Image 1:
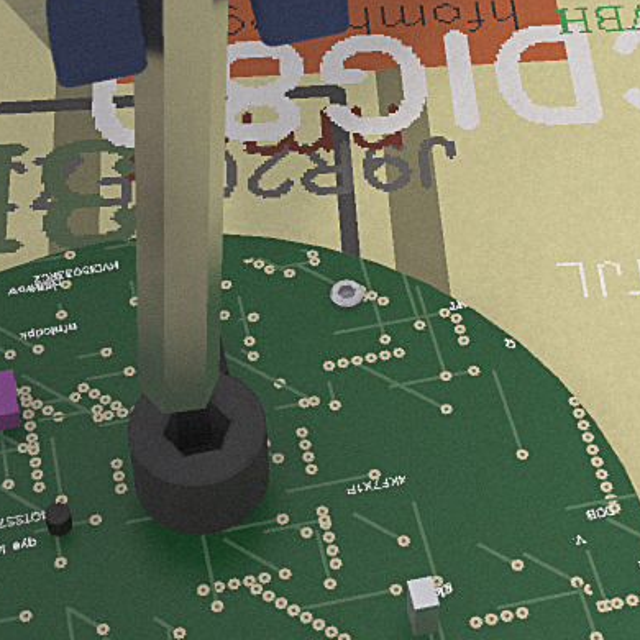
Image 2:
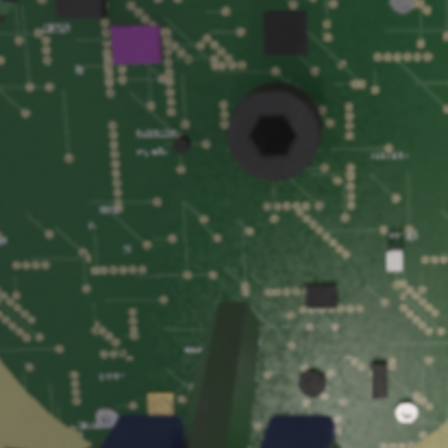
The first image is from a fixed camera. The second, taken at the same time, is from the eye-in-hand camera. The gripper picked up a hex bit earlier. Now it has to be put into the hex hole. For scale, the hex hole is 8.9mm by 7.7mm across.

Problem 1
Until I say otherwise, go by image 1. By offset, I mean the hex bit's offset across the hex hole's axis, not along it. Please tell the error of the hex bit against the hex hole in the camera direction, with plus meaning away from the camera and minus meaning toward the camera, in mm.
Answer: -23 mm
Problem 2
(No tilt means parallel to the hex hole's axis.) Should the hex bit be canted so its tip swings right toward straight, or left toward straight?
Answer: Right
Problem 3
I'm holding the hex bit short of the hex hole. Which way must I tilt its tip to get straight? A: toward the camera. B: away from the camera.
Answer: B
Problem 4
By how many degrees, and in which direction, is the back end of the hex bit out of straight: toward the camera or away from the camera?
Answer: 2°, away from the camera
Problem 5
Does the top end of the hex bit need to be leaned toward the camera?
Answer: Yes
